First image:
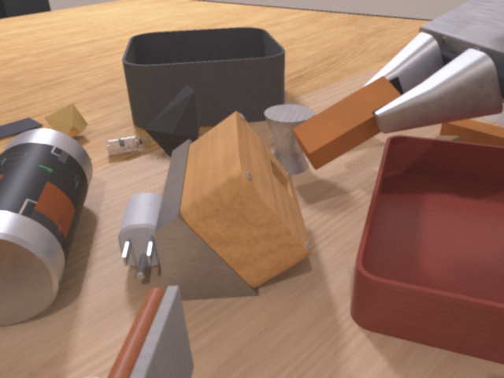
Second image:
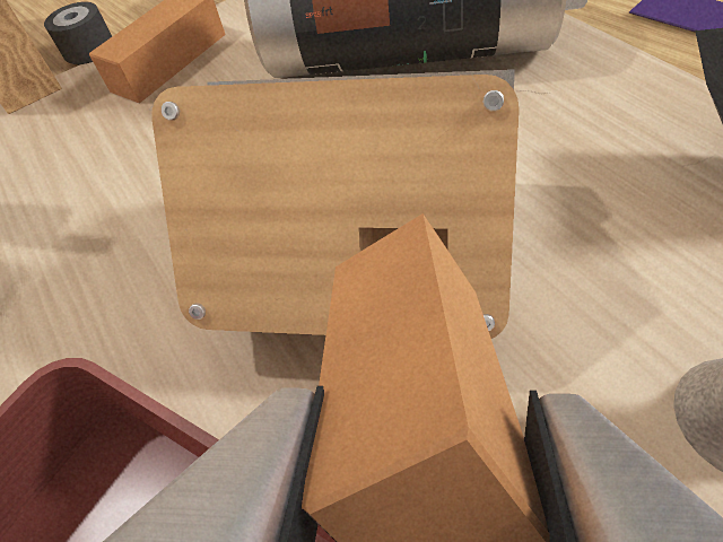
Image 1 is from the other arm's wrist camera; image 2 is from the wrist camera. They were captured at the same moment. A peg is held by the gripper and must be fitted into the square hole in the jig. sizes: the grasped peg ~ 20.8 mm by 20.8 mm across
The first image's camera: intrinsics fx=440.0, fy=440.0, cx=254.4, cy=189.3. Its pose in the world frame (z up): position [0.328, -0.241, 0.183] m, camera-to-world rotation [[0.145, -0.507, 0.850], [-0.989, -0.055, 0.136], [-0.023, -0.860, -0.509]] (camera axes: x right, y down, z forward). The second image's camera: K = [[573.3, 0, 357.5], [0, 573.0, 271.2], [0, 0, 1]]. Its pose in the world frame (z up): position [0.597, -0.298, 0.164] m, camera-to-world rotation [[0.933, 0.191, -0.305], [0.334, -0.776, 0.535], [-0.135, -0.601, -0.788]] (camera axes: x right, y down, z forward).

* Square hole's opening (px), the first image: x=280, y=177
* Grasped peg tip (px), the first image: x=303, y=150
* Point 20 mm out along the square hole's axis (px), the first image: x=308, y=159
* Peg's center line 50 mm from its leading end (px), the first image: x=376, y=107
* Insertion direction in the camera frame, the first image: [-0.81, 0.53, 0.25]
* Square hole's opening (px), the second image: x=403, y=270
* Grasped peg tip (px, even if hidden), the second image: x=405, y=277
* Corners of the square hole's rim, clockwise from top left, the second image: x=358, y=227, x=447, y=228, x=446, y=312, x=361, y=309
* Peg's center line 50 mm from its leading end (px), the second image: x=424, y=453
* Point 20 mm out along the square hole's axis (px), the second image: x=392, y=299
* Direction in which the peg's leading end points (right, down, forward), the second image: [0.03, -0.44, 0.90]
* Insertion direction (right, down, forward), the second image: [0.18, -0.31, 0.93]
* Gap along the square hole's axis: 20.9 mm
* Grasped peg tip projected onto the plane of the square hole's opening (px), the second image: x=415, y=249
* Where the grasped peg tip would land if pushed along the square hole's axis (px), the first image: x=275, y=169

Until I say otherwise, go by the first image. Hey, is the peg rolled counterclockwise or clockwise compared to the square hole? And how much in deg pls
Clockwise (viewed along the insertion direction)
Counterclockwise, 31 degrees

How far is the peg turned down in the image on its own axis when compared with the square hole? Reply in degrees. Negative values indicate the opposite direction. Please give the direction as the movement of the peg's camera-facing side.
31

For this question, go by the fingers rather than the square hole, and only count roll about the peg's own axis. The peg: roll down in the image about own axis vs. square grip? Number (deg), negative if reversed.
31

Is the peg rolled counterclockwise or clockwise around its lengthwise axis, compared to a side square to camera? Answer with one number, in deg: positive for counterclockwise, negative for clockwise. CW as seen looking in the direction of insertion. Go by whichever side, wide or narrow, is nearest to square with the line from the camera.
-32

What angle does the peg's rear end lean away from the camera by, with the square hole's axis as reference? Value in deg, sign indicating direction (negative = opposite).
11

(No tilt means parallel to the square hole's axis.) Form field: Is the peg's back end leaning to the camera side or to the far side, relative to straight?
The back end leans 11° to the far side.

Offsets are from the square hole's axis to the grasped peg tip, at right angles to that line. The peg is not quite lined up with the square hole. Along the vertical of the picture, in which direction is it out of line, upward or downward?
Upward

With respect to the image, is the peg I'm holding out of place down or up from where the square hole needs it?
up

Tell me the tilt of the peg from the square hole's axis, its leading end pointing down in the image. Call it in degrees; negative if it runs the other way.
-3

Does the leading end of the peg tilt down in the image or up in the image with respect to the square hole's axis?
Up
